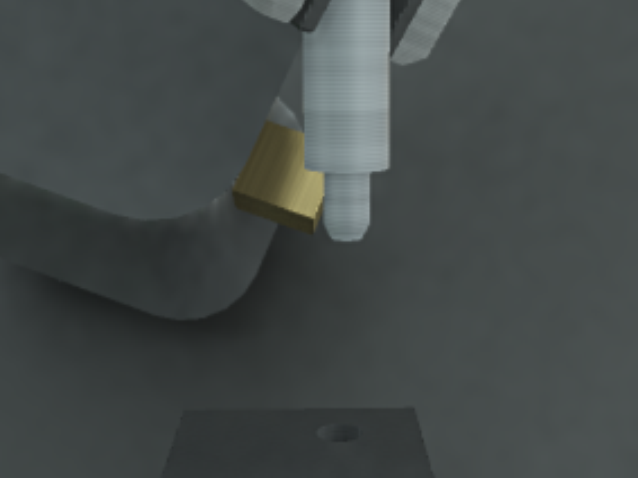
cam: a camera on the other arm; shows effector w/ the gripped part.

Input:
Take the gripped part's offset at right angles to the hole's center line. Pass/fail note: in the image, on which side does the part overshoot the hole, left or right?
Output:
Right

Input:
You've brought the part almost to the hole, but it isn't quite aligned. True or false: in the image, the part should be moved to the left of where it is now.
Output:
True
